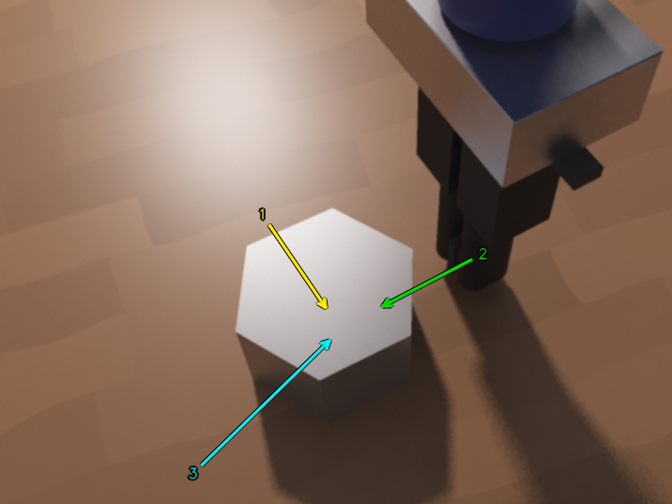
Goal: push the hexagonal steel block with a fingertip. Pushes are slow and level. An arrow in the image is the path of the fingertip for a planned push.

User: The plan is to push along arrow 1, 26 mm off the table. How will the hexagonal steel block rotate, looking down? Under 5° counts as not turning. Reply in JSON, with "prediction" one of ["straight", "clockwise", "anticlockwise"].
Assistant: {"prediction": "straight"}
